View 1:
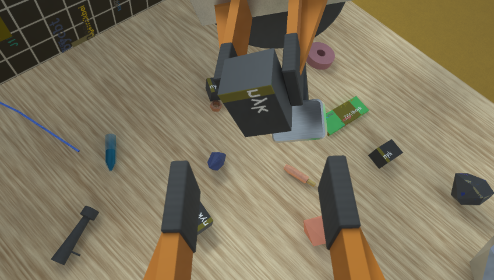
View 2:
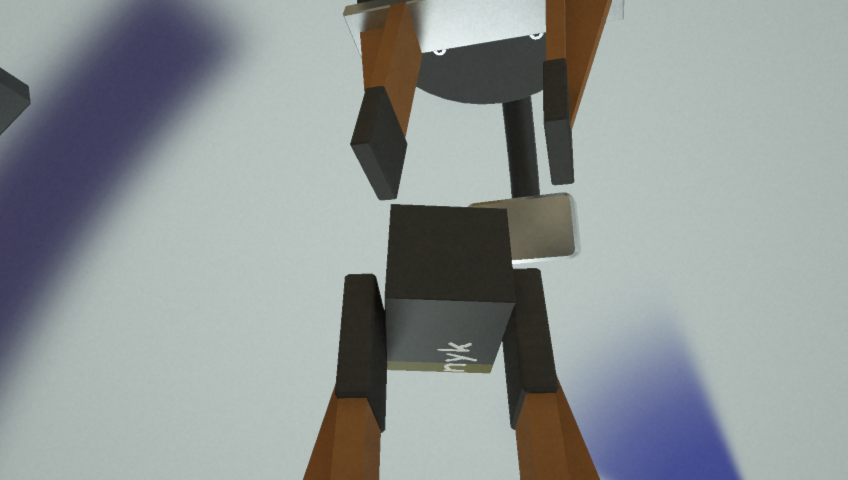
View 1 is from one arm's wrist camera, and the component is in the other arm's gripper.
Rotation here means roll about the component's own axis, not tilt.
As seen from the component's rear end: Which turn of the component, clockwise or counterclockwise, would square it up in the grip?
Counterclockwise
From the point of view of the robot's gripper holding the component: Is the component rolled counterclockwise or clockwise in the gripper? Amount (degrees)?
Clockwise, 5°
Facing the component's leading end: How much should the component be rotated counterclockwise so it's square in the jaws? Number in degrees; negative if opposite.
-5
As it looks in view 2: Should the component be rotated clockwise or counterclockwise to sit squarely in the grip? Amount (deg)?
Counterclockwise, 5°
